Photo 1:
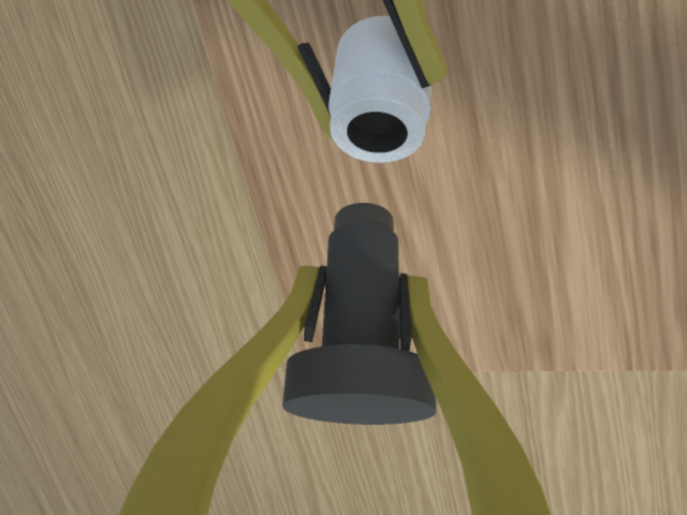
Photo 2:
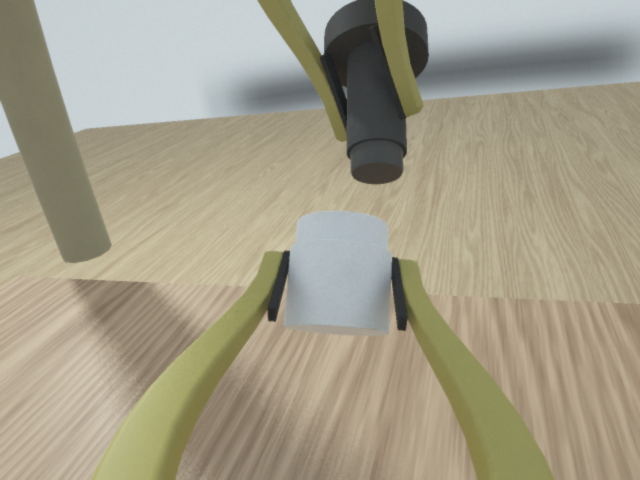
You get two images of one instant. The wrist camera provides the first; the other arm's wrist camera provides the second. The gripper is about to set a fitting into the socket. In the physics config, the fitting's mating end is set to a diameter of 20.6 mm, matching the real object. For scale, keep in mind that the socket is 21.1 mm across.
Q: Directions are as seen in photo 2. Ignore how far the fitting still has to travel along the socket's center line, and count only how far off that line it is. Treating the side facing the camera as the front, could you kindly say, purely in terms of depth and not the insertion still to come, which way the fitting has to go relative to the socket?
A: Toward the front
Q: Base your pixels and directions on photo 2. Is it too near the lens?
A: No
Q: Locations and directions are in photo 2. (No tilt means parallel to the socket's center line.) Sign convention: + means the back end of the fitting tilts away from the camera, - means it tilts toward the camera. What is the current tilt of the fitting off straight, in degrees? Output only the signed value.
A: +2.2
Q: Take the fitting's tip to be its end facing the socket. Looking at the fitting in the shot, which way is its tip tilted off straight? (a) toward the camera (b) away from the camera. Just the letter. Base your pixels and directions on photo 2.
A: a
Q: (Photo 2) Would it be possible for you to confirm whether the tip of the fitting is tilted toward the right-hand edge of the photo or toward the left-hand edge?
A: It is tilted toward the right-hand edge.
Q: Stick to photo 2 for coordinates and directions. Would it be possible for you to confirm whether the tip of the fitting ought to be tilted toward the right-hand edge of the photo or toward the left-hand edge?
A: It ought to be tilted toward the left-hand edge.
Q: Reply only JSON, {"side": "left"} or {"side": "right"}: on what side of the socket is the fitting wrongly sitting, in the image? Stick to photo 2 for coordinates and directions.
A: {"side": "right"}
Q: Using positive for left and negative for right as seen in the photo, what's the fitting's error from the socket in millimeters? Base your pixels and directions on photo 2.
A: -11.7 mm
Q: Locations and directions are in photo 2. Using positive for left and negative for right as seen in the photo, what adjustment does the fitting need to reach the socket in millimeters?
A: +11.7 mm
